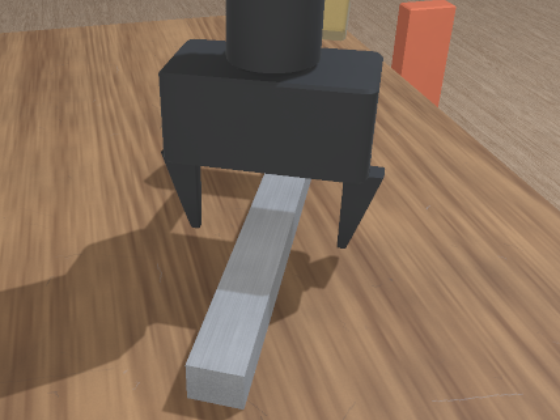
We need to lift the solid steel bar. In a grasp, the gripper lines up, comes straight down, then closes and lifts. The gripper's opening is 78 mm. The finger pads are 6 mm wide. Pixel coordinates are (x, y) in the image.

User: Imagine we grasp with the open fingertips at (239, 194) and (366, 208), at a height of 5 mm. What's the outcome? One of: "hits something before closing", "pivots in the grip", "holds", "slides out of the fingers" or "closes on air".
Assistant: pivots in the grip
